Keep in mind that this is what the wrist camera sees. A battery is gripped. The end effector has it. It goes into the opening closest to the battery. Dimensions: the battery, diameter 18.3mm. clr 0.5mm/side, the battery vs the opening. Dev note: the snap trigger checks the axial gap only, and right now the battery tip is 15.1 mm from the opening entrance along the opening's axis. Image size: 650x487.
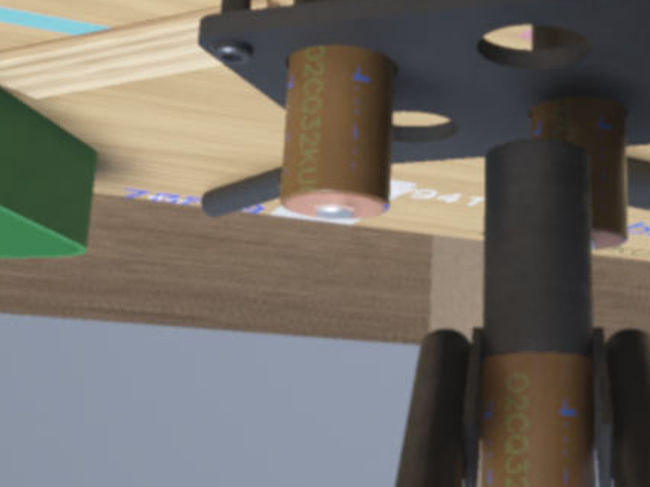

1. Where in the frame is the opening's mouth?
[534, 48]
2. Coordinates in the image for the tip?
[537, 155]
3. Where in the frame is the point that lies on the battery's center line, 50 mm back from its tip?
[538, 451]
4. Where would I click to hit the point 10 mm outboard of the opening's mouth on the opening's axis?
[534, 104]
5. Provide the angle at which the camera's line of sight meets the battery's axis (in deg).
71°
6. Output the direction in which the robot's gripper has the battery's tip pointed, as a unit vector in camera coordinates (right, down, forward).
[0.00, -0.94, 0.33]
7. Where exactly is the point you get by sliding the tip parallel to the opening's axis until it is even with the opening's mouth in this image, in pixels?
[537, 74]
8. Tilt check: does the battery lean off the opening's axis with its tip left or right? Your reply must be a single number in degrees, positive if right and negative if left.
0
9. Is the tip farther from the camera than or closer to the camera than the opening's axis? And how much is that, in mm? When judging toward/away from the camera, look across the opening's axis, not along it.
Farther, 12.0 mm
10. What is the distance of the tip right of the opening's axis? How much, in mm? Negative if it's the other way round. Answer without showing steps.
+0.6
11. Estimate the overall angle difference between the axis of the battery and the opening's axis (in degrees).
2°
